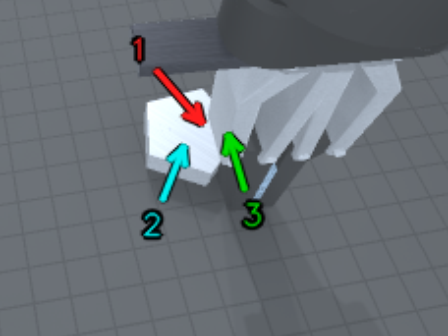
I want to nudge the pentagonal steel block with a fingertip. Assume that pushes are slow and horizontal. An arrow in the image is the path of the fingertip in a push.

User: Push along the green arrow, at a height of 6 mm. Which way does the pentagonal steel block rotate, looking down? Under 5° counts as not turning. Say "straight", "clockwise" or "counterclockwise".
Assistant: counterclockwise
